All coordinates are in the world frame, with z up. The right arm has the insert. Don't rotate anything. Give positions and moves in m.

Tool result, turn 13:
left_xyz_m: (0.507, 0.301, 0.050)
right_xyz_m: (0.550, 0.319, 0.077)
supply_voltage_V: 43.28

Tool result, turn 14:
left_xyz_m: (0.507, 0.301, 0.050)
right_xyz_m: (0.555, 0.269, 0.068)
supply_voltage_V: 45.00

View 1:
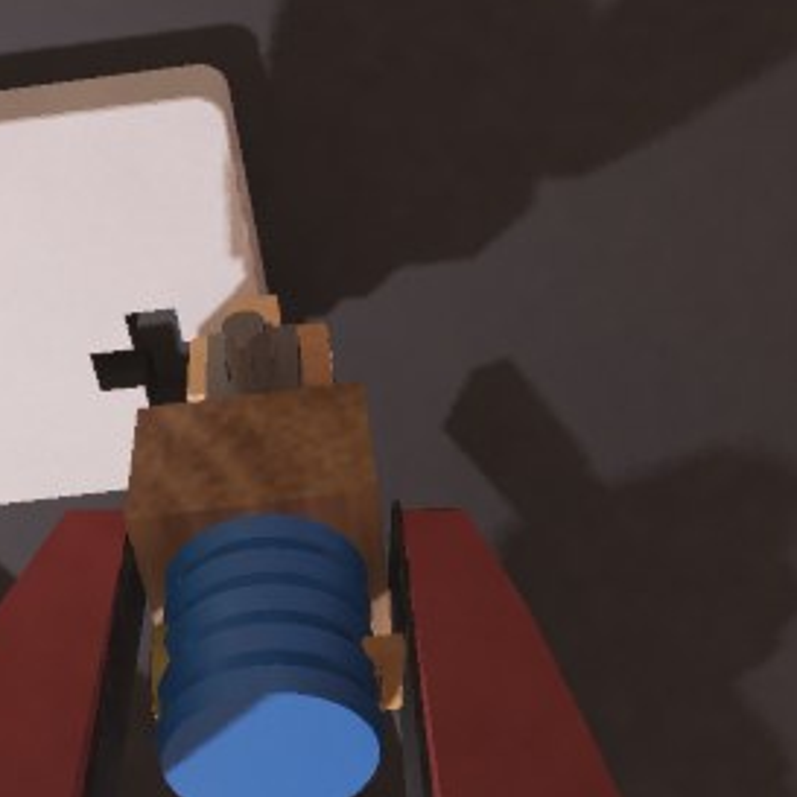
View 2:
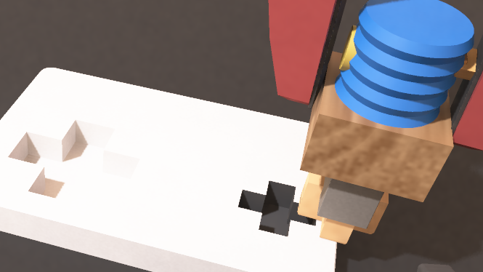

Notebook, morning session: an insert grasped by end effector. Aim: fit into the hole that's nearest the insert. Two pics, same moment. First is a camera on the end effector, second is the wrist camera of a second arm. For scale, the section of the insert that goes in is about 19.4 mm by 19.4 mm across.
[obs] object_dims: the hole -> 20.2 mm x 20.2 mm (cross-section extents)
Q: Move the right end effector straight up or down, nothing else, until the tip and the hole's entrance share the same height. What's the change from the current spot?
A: (0.000, 0.000, 0.000)

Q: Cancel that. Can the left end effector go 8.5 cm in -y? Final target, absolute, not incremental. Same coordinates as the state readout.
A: (0.507, 0.216, 0.050)

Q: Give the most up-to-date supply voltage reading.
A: 45.00 V

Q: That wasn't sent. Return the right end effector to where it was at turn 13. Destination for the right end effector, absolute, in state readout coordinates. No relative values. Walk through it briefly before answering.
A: Now at (0.555, 0.269, 0.068)
Move by (-0.005, 0.050, 0.009)
x: 0.555 - 0.005 = 0.550
y: 0.269 + 0.050 = 0.319
z: 0.068 + 0.009 = 0.077
Final answer: (0.550, 0.319, 0.077)
